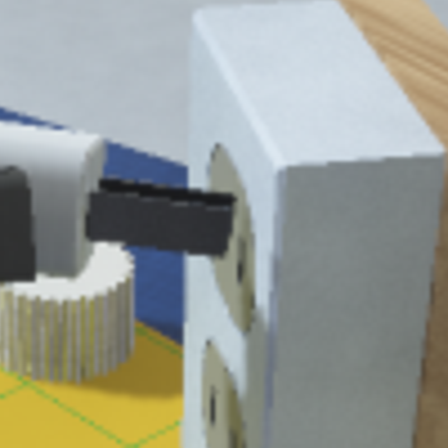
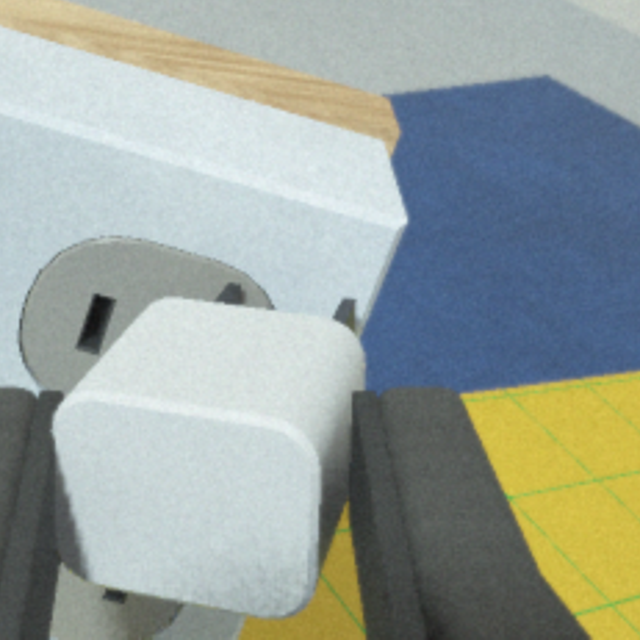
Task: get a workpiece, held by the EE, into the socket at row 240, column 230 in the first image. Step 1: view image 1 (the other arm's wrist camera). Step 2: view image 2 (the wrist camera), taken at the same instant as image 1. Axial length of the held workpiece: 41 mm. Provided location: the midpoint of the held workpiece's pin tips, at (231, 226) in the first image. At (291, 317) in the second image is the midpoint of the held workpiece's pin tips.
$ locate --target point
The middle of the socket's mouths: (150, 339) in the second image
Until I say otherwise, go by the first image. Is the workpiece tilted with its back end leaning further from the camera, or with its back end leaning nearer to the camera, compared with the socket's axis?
Further

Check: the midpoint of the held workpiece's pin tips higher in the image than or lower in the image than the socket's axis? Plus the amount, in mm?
Higher, 1.9 mm

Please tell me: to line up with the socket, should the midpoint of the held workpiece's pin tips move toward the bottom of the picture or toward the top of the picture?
Down

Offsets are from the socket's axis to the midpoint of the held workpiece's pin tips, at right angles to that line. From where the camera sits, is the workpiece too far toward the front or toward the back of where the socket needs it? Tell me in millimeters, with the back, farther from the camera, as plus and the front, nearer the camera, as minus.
-16.3 mm

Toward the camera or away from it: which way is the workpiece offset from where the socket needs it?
Toward

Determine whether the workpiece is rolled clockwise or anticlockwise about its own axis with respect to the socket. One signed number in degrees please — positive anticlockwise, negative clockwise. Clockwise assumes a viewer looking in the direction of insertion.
18

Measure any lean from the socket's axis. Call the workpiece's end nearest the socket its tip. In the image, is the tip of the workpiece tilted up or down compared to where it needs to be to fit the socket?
down

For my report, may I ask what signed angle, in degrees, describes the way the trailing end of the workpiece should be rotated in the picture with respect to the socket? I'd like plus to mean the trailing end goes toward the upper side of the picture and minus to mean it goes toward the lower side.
-12°

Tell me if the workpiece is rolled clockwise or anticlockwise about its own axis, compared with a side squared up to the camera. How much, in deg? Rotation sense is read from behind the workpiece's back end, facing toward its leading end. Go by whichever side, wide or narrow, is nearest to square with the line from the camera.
Clockwise, 10 deg
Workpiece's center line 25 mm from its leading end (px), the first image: (46, 200)
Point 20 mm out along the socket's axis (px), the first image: (91, 251)
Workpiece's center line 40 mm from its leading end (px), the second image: (182, 501)
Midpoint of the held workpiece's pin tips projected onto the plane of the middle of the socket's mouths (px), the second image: (289, 300)
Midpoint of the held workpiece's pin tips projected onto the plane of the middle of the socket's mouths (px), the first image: (256, 224)

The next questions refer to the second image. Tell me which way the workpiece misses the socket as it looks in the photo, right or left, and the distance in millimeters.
Right, 15.7 millimeters

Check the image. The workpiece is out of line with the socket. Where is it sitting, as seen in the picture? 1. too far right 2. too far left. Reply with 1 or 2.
1
